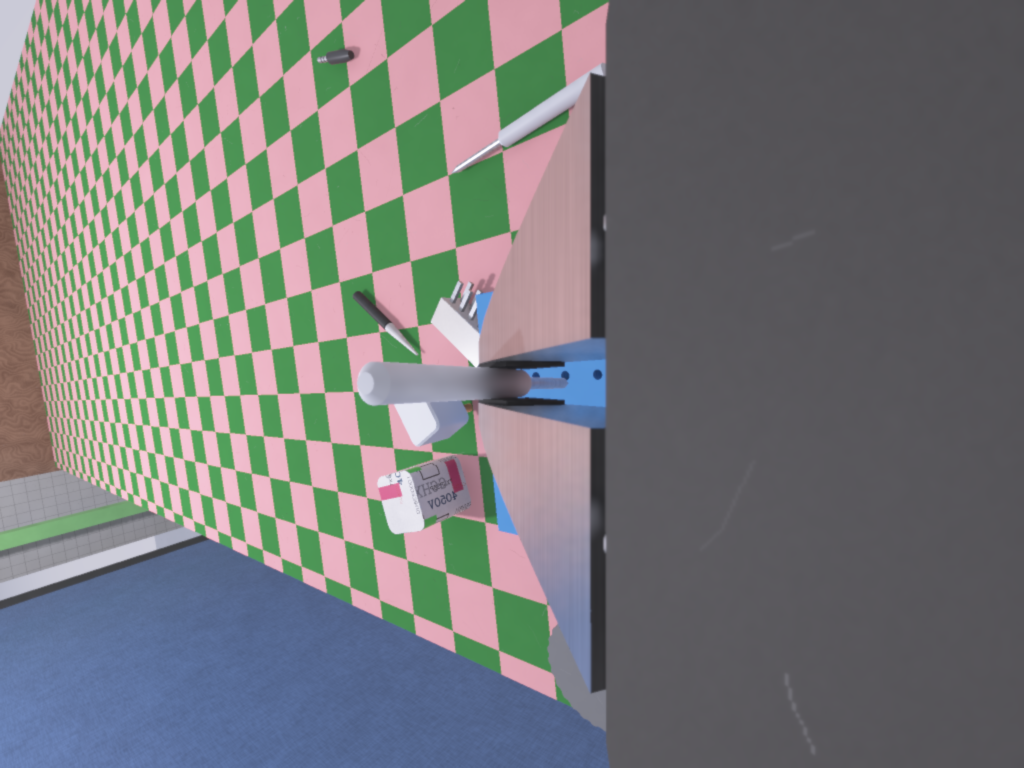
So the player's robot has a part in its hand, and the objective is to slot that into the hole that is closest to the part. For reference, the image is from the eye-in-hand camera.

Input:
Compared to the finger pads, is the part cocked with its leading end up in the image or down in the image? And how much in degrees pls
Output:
0.0°
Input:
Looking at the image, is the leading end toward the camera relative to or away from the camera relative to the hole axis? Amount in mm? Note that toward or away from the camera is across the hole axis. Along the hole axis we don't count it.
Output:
0 mm
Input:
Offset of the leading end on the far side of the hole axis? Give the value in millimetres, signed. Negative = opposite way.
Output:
0
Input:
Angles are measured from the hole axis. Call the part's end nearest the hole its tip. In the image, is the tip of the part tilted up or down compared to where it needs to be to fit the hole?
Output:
down
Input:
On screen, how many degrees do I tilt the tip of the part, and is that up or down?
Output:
4.7°, up
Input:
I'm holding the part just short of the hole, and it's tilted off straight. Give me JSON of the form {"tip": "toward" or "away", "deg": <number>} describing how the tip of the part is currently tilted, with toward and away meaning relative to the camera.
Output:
{"tip": "away", "deg": 12.4}
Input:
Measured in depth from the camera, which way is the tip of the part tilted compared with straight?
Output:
Away from the camera
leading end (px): (567, 383)
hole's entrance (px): (597, 374)
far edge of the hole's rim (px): (593, 375)
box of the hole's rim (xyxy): [592, 369, 602, 379]
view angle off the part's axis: 21.2°
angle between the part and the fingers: 48.3°
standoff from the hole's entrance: 21 mm
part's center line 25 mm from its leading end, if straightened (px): (525, 393)
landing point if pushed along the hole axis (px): (596, 376)
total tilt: 13.2°
